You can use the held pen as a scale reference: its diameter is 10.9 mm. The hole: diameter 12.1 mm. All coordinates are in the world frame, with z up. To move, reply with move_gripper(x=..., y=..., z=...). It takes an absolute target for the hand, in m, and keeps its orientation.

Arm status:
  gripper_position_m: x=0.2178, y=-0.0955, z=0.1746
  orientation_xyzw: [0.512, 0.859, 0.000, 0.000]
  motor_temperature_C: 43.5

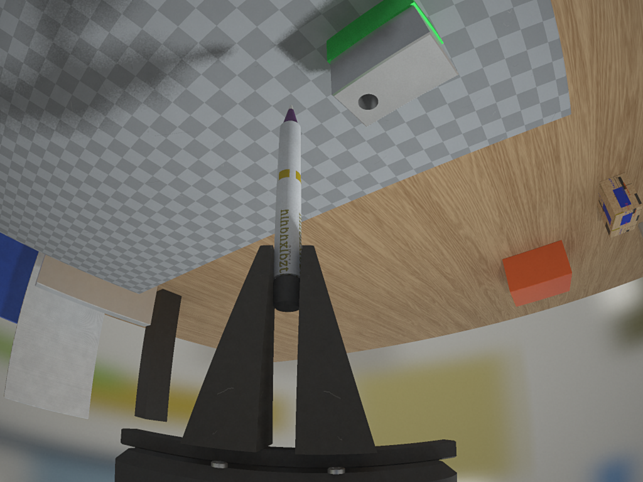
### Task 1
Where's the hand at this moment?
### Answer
x=0.2178, y=-0.0955, z=0.1746
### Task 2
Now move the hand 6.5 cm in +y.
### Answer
move_gripper(x=0.2178, y=-0.0305, z=0.1746)
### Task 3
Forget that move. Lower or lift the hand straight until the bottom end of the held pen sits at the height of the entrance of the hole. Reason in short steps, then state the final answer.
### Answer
Now at x=0.2178, y=-0.0955, z=0.1746
Move by x=0.0000, y=0.0000, z=-0.0085
x: 0.2178 + 0.0000 = 0.2178
y: -0.0955 + 0.0000 = -0.0955
z: 0.1746 - 0.0085 = 0.1661
=> move_gripper(x=0.2178, y=-0.0955, z=0.1661)
